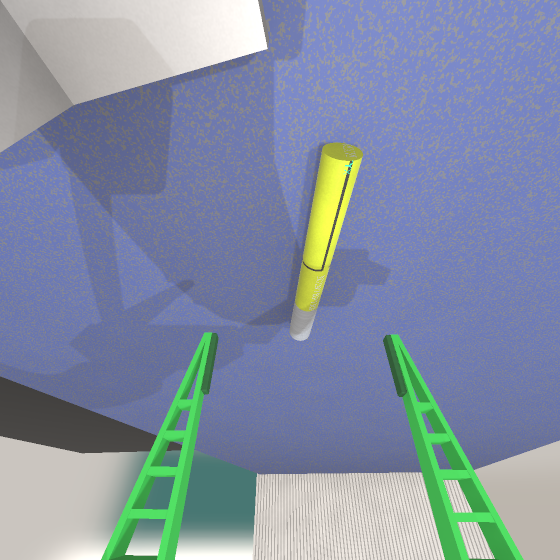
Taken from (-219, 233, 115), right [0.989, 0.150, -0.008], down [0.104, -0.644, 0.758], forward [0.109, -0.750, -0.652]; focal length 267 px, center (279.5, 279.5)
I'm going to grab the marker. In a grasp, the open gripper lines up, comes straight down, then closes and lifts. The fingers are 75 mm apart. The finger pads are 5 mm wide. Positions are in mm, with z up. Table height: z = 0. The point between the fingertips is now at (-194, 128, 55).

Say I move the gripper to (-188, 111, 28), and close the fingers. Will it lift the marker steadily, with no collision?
No.

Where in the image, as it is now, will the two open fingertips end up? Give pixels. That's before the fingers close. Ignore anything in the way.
(236, 308) and (368, 309)

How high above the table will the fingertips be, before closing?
28 mm
